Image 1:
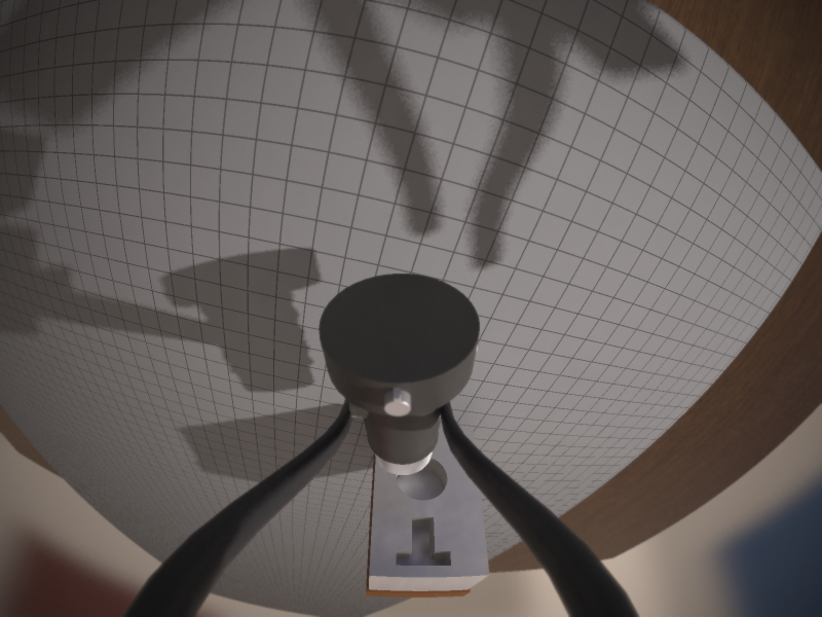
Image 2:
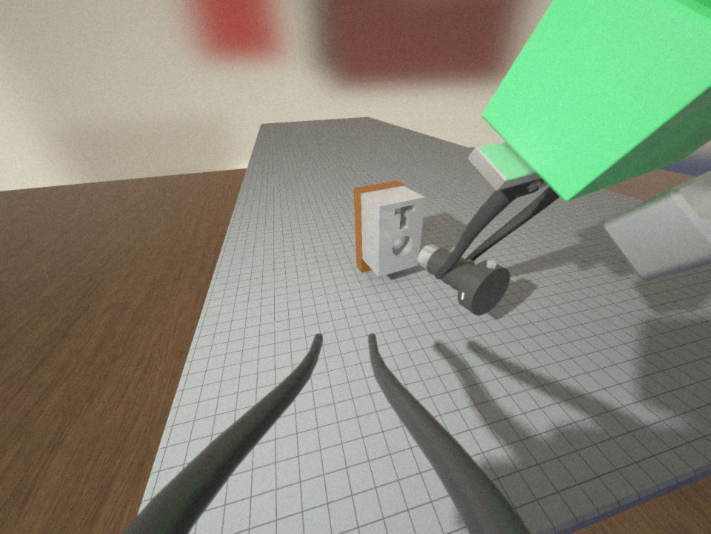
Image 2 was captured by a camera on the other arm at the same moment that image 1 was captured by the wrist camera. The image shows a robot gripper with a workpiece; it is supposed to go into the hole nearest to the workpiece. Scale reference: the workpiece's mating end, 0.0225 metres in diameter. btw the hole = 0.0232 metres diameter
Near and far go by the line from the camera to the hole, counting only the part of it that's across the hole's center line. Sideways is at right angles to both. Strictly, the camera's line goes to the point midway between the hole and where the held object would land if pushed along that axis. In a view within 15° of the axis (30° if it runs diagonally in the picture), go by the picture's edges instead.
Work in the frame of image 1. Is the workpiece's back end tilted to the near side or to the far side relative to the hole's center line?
Near side

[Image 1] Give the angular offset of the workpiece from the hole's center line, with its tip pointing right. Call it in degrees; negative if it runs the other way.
+5

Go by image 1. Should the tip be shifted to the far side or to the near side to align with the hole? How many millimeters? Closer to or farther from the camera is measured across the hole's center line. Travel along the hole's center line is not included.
3.2 mm to the far side

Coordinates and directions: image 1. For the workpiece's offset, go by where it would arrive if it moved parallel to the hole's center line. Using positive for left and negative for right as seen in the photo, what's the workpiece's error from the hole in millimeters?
+10.1 mm
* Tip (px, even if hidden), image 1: x=403, y=450
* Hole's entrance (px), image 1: x=421, y=477
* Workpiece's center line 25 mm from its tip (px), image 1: x=402, y=416
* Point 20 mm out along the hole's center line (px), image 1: x=428, y=456
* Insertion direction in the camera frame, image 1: [-0.10, 0.79, 0.61]
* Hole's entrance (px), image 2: x=402, y=246
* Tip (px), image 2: x=427, y=255
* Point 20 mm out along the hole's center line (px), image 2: x=414, y=256
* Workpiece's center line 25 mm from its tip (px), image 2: x=447, y=266
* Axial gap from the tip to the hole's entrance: 25.5 mm
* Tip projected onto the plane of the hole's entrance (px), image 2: x=411, y=243
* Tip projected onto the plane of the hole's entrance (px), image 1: x=398, y=478

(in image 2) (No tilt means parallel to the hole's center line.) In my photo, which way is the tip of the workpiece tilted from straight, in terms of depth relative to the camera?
Toward the camera

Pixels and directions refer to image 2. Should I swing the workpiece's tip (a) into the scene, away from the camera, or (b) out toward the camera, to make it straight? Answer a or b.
a

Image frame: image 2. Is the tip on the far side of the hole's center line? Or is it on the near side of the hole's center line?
Far side

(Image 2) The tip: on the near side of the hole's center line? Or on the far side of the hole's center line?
Far side

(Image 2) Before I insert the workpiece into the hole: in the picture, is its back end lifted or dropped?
Lifted

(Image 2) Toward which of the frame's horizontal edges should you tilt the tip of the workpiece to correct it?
Toward the top edge
